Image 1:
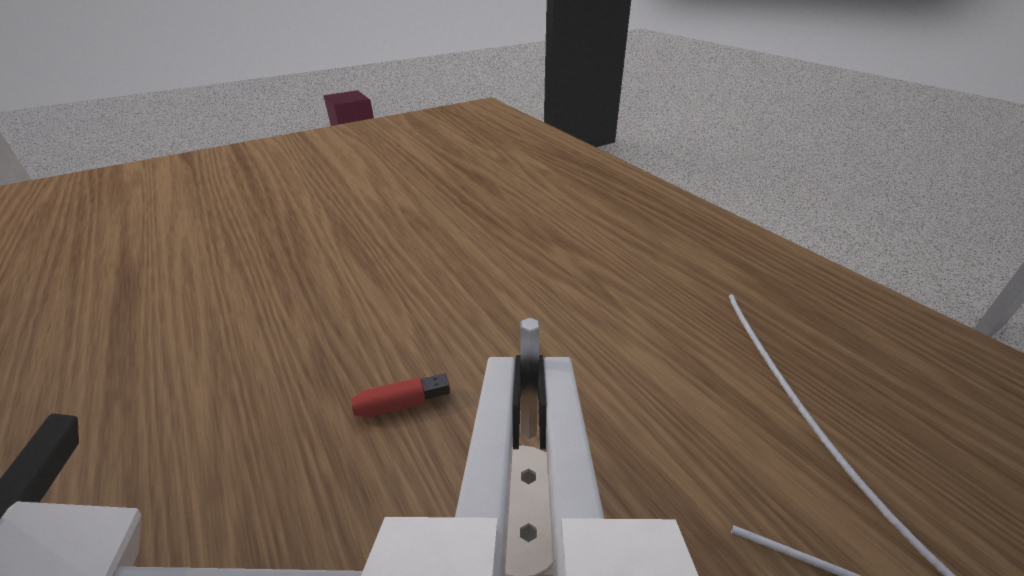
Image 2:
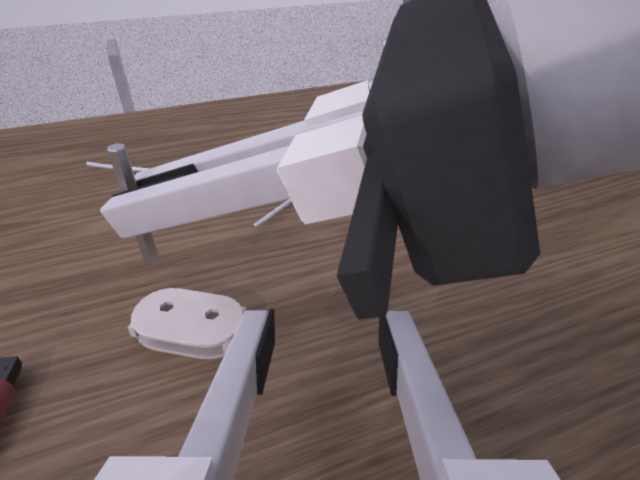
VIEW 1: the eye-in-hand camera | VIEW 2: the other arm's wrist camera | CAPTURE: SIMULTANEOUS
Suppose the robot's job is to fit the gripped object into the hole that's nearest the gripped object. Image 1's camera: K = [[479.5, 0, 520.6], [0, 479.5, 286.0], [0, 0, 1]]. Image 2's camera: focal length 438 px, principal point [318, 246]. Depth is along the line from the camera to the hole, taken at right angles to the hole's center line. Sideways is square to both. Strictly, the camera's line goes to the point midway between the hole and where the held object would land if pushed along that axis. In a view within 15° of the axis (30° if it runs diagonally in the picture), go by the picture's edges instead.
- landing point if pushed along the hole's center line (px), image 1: [528, 476]
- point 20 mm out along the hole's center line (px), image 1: [528, 445]
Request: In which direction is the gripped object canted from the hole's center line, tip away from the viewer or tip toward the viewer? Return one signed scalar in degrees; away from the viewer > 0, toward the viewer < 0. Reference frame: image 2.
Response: -0.3
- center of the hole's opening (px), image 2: [166, 306]
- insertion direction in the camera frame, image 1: [0.01, 0.80, 0.60]
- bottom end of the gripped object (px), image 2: [152, 260]
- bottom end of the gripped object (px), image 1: [528, 432]
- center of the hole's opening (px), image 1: [528, 476]
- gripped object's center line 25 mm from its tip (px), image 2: [136, 210]
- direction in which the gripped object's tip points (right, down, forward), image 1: [0.00, 0.80, 0.60]
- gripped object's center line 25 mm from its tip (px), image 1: [529, 384]
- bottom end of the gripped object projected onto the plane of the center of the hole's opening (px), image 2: [166, 306]
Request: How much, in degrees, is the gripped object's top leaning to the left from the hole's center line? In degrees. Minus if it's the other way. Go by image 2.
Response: 0.1
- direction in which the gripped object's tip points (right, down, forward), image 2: [0.00, 0.77, 0.63]
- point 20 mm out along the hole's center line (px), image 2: [156, 274]
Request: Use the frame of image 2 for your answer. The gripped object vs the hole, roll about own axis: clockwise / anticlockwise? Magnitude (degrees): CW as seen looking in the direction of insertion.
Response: 0.0 deg
